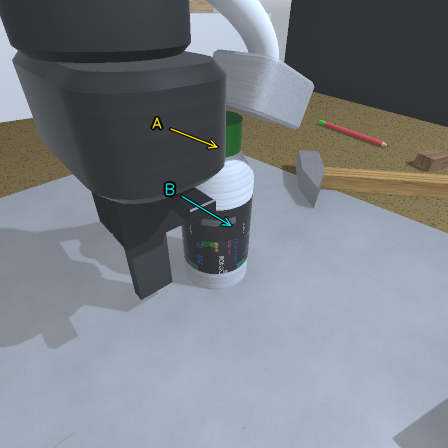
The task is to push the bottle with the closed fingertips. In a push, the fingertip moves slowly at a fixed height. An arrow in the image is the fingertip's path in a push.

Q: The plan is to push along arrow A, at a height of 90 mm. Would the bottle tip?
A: Yes.
